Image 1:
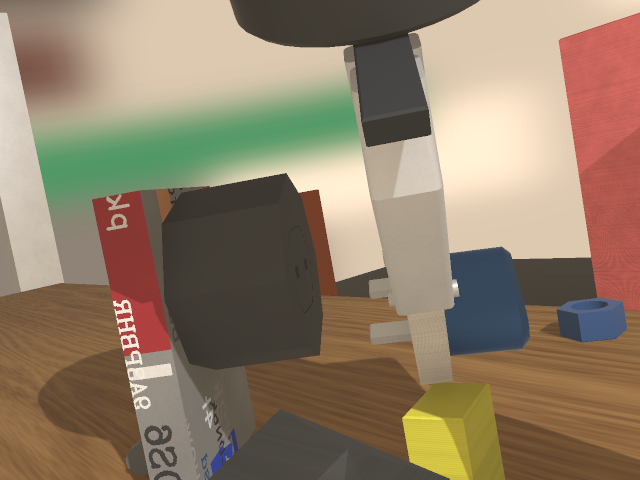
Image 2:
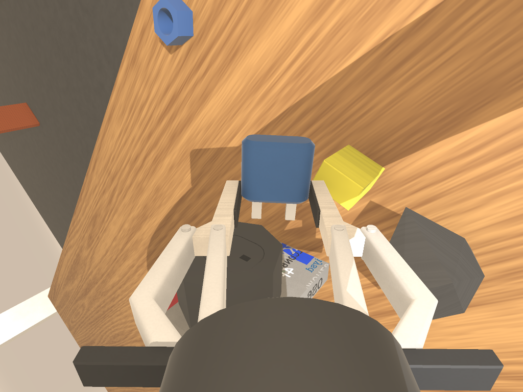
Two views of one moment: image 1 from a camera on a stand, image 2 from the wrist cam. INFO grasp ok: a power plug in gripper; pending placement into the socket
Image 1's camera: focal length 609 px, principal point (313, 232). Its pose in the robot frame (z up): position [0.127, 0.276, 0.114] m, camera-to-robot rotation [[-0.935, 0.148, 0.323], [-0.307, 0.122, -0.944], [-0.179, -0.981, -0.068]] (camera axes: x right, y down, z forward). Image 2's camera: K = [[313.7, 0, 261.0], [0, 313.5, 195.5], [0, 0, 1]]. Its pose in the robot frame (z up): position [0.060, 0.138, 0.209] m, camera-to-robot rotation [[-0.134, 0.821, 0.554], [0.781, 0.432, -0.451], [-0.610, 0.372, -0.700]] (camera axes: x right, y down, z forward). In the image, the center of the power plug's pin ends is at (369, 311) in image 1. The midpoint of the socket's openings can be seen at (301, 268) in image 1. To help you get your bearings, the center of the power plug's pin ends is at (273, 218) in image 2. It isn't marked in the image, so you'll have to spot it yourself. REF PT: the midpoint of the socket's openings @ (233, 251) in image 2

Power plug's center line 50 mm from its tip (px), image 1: (507, 295)
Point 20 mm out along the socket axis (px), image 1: (349, 260)
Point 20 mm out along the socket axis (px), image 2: (231, 227)
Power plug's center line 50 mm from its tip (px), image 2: (278, 145)
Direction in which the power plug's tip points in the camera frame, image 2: [-0.04, 0.88, 0.47]
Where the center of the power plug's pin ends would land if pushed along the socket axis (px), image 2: (272, 250)
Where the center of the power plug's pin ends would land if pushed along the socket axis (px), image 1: (301, 321)

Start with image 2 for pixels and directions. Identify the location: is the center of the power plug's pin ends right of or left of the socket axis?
Right

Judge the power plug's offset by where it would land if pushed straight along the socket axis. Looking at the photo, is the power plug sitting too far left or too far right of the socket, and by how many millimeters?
Too far right, 27.5 mm

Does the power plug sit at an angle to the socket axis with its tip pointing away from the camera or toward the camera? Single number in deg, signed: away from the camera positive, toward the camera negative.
0.3

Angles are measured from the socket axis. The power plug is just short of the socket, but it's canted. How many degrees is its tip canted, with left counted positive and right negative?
+2.9°

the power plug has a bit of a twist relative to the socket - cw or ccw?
ccw

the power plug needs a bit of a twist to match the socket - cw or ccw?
cw

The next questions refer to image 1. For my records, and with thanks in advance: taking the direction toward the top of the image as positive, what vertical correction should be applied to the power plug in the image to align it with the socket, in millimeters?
+20.9 mm

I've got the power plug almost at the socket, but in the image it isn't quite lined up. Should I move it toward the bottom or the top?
top

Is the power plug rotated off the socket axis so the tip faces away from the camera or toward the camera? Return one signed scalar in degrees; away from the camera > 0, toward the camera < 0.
2.1
